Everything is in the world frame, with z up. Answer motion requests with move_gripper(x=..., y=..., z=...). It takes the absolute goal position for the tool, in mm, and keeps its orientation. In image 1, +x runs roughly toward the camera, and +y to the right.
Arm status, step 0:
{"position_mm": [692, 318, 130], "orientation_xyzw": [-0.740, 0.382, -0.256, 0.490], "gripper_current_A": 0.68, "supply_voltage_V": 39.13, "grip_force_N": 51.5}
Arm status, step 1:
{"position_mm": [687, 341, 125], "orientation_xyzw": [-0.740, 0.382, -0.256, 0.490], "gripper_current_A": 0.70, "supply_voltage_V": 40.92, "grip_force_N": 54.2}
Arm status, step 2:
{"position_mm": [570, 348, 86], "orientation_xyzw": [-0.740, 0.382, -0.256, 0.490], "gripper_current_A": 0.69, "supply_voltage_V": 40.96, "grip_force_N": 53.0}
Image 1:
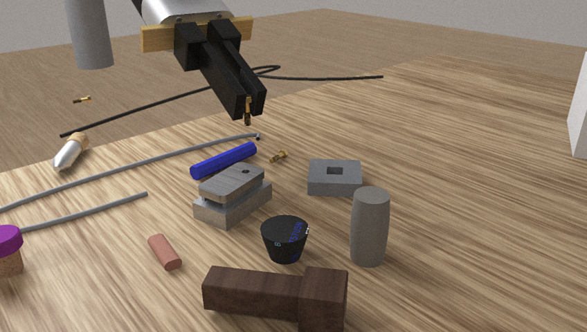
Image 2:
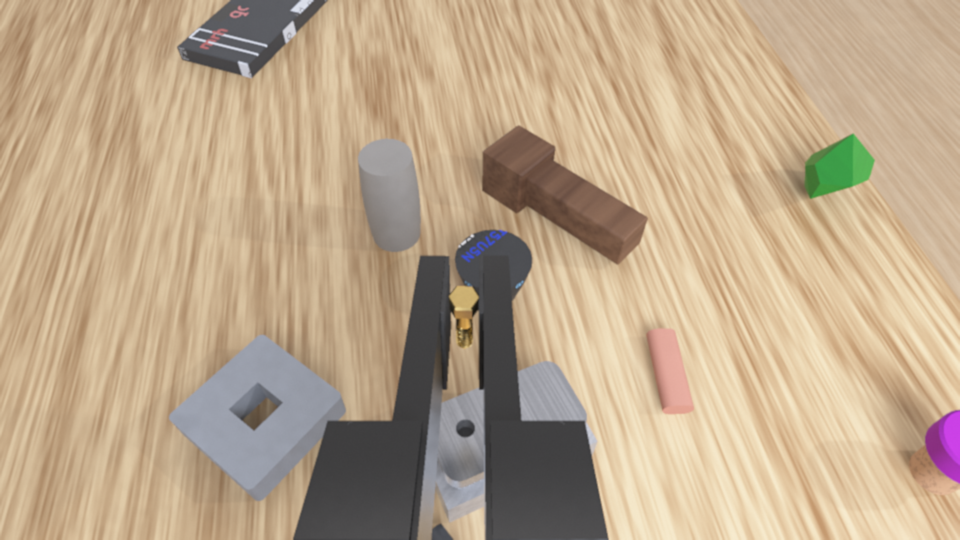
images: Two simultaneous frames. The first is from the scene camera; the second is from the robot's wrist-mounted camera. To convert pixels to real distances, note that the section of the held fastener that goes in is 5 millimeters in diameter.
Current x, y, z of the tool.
[570, 348, 86]
